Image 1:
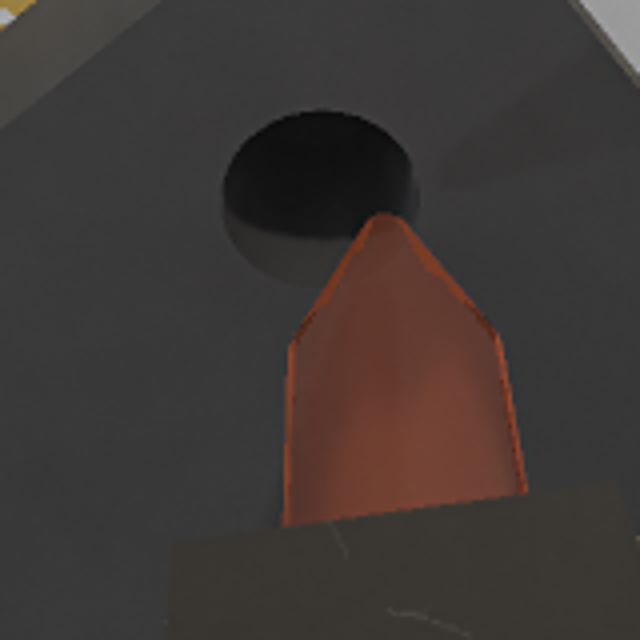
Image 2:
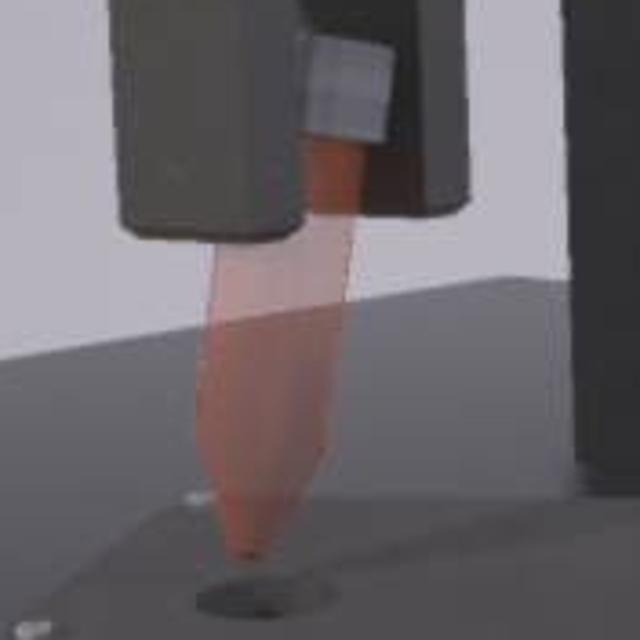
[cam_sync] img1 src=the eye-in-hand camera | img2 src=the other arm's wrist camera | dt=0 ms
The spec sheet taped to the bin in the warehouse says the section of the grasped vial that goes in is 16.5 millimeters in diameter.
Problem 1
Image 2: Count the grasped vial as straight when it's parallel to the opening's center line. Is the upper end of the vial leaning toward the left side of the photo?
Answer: No
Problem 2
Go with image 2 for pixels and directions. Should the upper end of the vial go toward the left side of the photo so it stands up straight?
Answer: Yes
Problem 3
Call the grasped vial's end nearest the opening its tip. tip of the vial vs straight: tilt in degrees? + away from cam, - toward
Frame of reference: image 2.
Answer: -3°
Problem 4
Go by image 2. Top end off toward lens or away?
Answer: away
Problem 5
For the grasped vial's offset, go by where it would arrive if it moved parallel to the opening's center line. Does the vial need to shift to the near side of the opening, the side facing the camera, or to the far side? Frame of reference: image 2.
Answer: near
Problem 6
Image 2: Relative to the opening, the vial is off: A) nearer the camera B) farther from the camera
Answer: B
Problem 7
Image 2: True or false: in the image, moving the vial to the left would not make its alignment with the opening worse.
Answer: False
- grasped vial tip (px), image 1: [385, 232]
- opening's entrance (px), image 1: [320, 201]
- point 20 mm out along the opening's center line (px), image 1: [333, 338]
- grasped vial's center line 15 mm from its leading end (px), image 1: [395, 367]
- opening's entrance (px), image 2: [267, 597]
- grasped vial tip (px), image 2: [246, 556]
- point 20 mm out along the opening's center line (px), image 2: [256, 435]
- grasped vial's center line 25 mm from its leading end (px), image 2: [269, 355]
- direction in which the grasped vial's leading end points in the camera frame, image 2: [-0.13, 0.99, 0.10]
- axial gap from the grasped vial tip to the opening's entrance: 3.8 mm
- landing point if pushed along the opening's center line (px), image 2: [248, 586]
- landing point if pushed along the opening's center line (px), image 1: [381, 210]
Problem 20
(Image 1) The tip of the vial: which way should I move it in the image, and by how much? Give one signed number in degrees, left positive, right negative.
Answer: 4°
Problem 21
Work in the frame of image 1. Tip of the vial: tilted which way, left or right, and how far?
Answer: 4° to the right
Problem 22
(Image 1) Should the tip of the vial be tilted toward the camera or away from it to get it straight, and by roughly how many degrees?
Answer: Away from the camera, 10°
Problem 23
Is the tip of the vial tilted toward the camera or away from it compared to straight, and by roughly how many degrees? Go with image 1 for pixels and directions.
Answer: Toward the camera, 10°
